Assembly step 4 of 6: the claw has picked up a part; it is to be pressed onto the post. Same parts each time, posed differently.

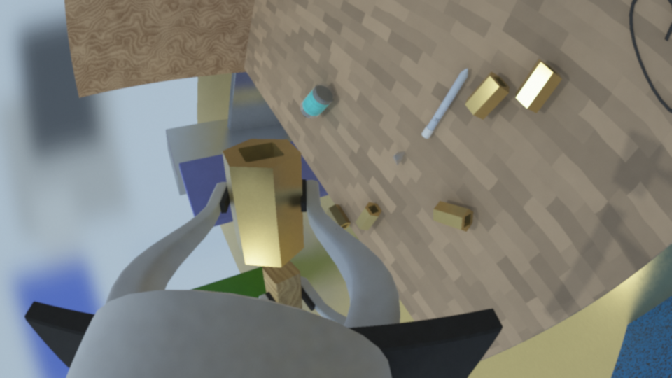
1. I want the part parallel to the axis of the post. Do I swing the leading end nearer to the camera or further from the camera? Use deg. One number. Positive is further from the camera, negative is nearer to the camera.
0.2
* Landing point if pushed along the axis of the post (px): [273, 273]

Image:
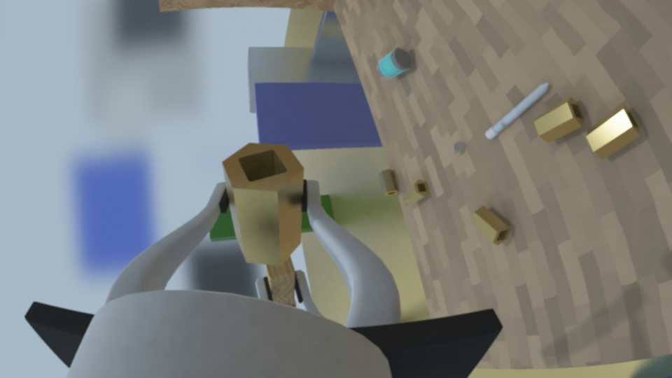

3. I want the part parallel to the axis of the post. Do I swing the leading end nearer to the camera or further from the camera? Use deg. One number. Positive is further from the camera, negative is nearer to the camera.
-0.1
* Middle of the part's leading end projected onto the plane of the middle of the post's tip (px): [270, 269]

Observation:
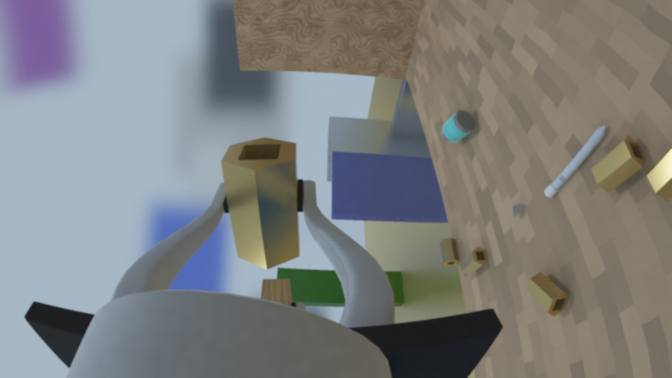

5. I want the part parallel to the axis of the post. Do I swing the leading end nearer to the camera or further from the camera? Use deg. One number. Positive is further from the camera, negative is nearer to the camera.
0.0
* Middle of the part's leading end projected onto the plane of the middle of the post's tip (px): [275, 288]
